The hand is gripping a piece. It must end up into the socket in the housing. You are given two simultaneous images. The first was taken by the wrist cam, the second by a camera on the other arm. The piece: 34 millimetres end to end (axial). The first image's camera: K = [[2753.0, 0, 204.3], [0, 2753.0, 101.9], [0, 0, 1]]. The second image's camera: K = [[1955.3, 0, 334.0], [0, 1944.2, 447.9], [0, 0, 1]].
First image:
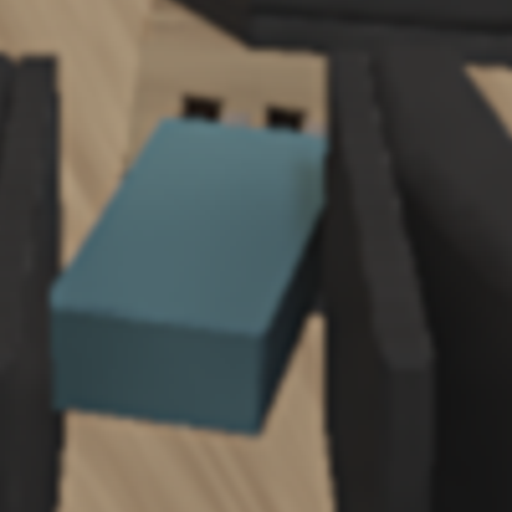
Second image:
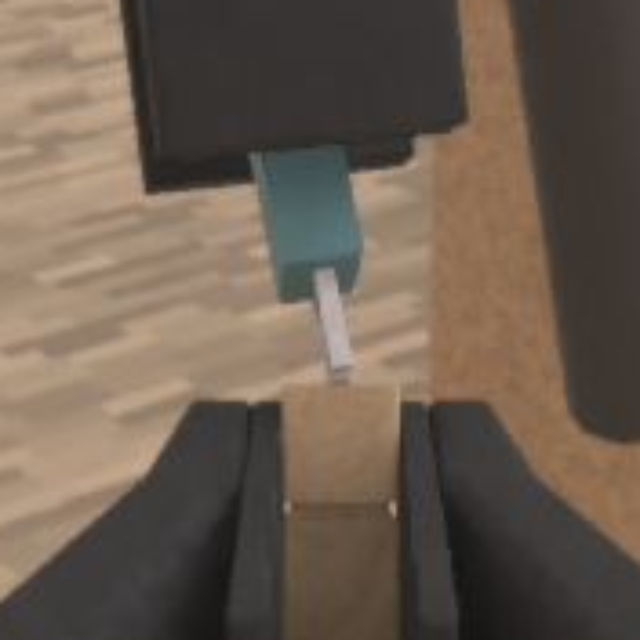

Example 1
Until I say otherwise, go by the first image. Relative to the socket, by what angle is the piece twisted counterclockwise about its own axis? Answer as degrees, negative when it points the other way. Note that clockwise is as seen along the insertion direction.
4
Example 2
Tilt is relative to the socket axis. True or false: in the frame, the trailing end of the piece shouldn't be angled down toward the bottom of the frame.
True
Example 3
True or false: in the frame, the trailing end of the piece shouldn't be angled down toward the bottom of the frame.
True
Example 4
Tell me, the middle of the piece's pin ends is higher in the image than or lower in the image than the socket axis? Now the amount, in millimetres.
0 mm
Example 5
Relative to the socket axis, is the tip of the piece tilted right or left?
right
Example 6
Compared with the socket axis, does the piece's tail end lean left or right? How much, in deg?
11° left
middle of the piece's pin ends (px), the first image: (278, 128)
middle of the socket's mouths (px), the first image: (242, 122)
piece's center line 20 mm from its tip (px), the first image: (210, 259)
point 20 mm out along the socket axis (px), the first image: (241, 192)
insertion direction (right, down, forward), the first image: [0.02, -0.18, 0.98]
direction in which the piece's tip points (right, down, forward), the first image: [0.21, -0.34, 0.92]
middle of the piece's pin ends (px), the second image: (341, 376)
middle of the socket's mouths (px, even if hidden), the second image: (340, 388)
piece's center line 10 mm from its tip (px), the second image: (314, 249)
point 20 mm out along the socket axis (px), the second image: (340, 125)
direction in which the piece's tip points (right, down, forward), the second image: [0.20, 0.97, -0.17]
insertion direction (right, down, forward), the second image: [0.00, 1.00, 0.00]
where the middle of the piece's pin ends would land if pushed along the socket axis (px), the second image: (341, 387)
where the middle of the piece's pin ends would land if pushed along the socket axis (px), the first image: (278, 126)
